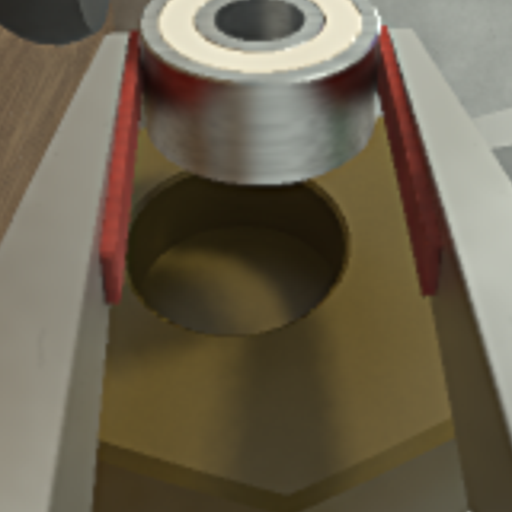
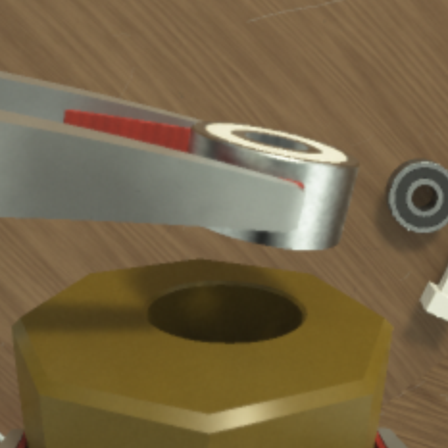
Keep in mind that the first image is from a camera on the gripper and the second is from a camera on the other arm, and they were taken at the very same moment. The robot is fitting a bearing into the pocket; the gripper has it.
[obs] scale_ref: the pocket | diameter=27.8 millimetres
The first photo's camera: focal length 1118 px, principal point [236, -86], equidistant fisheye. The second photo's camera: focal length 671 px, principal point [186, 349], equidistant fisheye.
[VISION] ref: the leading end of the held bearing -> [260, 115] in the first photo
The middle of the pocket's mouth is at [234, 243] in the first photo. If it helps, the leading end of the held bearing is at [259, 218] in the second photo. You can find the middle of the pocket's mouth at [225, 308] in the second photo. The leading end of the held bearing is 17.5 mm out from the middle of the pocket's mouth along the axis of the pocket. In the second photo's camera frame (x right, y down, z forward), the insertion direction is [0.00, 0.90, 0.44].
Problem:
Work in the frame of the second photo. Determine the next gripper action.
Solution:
Tilt the bearing's rear end 10.0° left, pivoting on its leading end. Move the bearing 5 mm left and 4 mm away from the camera. Then push it straight in.
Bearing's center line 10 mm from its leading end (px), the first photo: [259, 42]
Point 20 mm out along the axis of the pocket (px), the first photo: [226, 132]
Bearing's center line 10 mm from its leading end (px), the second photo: [272, 160]
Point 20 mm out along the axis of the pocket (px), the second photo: [227, 198]
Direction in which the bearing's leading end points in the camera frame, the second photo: [-0.17, 0.87, 0.46]
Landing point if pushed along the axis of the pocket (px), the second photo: [255, 317]
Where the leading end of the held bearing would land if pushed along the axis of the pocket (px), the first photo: [264, 210]
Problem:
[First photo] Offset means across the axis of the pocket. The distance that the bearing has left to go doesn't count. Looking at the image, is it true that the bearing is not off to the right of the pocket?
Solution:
No
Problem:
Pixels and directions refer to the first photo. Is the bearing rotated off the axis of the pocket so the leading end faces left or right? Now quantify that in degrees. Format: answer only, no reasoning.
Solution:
Left, 2.0°
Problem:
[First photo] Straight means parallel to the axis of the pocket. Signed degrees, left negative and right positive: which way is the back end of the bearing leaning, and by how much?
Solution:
+2.0°
